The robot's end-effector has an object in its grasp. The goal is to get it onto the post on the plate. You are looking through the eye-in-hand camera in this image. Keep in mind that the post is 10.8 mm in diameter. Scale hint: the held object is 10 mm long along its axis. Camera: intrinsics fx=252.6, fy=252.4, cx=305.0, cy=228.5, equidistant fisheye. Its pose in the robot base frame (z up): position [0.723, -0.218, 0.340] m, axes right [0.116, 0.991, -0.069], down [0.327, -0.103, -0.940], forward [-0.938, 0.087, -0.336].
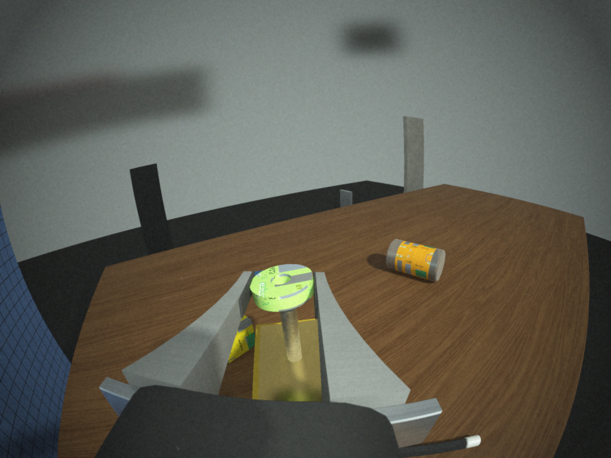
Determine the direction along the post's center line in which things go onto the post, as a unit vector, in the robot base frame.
[0.00, 0.00, -1.00]

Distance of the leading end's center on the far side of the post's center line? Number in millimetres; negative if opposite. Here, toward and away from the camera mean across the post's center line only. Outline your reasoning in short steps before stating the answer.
Leading end at [284, 293], post at [287, 306]
Gap along the axis ≈ 12.3 mm
Pushed straight on, it lands at [286, 309]
Its miss has a component of 2.1 px toward the camera
Scale that way ≈ 0.96 px/mm
Offset = 2.1 / 0.96 = 2.2 mm
Answer: -2.2

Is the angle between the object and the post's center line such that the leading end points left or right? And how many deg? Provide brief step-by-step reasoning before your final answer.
Leading end at [284, 293]
10 mm back along its center line: [280, 278]
If it were straight, that would be at [282, 278]
The difference has a component of 1.5 px left
At about 1.74 px/mm, that's 1.5 / 1.74 = 0.9 mm
Its upper end leans asin(0.9 / 10) = 5° that way, so its leading end points right
Answer: 5 degrees right

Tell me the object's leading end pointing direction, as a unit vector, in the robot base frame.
[0.02, 0.09, -1.00]

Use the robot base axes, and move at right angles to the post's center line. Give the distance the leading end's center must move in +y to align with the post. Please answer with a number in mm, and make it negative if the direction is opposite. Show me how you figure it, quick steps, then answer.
Move right ≈ 0.9 mm, along [-0.03, 1.00, 0.00]
Move away from the camera ≈ 2.2 mm, along [-1.00, -0.03, 0.00]
y: 0.9 × 1.0 + 2.2 × -0.03 = 0.8 mm
Answer: 0.8

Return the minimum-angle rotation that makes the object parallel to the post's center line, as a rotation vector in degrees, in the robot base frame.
[-5, 1, 0]

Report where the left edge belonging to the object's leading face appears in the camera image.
[254, 298]

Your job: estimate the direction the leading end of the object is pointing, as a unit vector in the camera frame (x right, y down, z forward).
[0.16, 0.93, 0.32]

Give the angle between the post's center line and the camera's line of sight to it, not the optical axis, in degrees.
53
